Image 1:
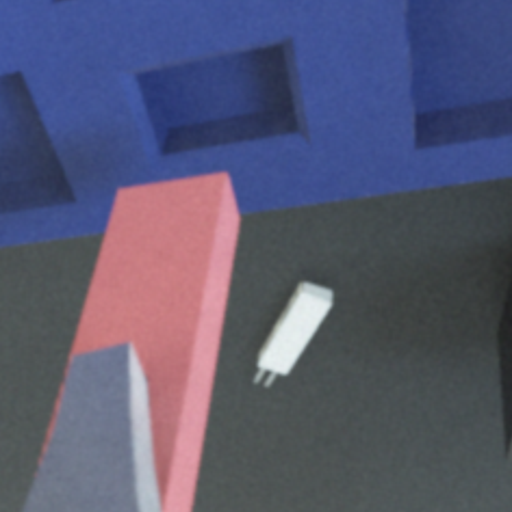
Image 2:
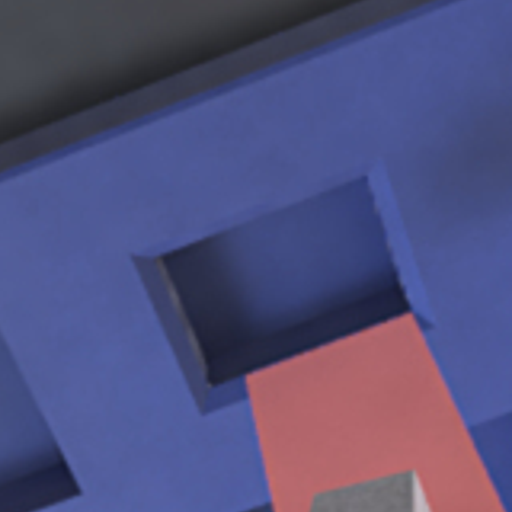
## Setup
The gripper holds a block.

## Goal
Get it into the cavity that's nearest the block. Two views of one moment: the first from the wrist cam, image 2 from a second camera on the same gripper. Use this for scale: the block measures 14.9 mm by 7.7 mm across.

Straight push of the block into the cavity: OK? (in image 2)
Yes. It's lined up and straight, so guide it straight in.
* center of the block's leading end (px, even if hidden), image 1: [179, 202]
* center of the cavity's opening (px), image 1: [216, 110]
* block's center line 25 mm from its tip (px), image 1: [148, 336]
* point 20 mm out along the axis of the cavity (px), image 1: [198, 196]
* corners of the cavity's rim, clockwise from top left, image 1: [132, 80], [281, 49], [298, 139], [159, 162]
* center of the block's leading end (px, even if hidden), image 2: [342, 381]
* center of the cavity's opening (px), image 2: [287, 291]
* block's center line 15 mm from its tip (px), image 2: [369, 461]
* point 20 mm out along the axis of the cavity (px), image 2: [313, 375]
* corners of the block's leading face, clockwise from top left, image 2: [251, 376], [407, 317], [430, 386], [279, 443]
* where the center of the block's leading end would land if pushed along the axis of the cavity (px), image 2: [311, 290]
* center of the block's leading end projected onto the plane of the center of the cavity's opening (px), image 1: [200, 108]
